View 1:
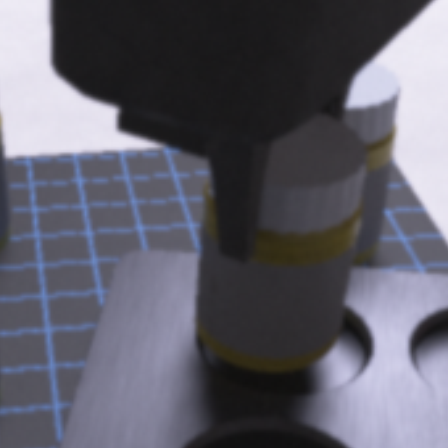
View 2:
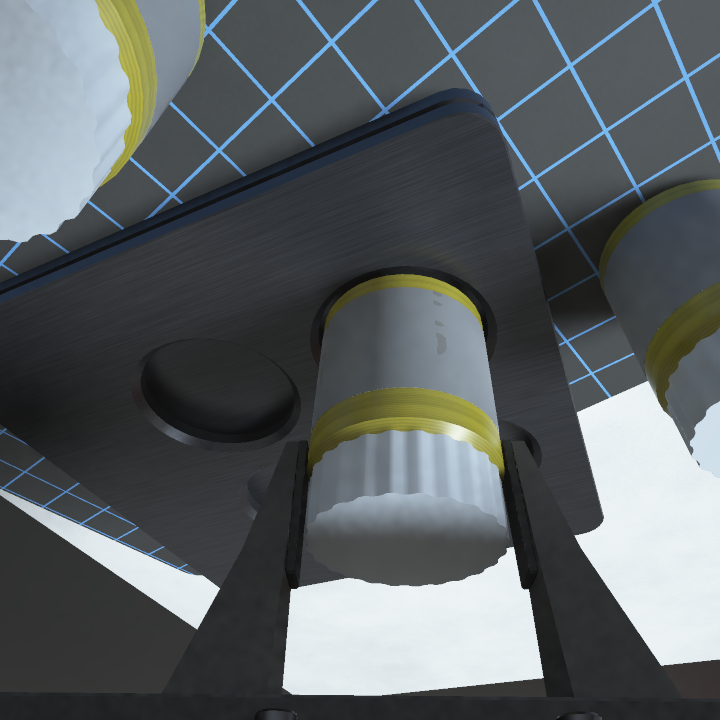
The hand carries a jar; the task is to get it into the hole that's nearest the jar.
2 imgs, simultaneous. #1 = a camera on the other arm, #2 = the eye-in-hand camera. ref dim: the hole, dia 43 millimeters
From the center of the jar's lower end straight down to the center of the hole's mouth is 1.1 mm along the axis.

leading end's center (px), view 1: (266, 328)
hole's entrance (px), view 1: (284, 337)
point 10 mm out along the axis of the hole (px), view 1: (287, 306)
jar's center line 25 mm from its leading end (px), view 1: (276, 251)
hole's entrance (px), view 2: (402, 344)
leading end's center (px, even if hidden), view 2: (402, 331)
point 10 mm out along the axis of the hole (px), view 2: (404, 371)
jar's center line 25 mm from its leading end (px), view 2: (403, 411)
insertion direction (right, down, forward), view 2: [0.01, -0.69, 0.72]
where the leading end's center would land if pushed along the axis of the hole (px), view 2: (402, 328)
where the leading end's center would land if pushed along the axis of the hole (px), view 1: (265, 331)
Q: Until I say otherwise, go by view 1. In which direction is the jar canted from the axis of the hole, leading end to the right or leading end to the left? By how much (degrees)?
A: 2 deg left
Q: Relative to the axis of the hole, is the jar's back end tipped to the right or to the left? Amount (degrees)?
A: 2 deg right
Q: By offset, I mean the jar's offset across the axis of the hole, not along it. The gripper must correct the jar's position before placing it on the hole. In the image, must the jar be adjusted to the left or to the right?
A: To the right
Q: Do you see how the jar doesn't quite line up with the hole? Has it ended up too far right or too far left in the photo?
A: It's ended up too far left.
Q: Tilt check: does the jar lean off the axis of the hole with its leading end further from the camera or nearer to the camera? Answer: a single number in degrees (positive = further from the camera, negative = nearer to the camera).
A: 3
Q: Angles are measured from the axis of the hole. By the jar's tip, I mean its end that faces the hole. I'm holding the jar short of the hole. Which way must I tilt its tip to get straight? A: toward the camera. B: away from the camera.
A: A
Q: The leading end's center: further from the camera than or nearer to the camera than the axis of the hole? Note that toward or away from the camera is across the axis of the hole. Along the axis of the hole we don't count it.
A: further
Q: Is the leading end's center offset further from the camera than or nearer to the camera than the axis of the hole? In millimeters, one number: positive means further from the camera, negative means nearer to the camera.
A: 1.7
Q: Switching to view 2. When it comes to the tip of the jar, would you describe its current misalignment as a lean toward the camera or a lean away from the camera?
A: Toward
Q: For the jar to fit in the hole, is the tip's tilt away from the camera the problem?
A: No
